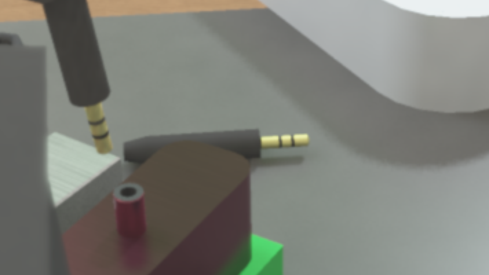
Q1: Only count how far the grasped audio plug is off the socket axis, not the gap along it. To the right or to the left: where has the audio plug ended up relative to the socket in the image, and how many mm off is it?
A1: To the left, 4.0 mm
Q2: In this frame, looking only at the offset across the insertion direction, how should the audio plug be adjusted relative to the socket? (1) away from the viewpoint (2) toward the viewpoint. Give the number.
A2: 1
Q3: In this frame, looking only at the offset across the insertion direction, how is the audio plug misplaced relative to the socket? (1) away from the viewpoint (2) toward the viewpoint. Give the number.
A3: 2
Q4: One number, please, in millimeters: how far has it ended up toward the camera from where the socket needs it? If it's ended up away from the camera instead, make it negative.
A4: +3.0 mm
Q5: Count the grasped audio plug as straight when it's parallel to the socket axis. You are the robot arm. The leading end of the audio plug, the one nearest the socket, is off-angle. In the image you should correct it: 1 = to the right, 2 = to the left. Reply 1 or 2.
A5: 2
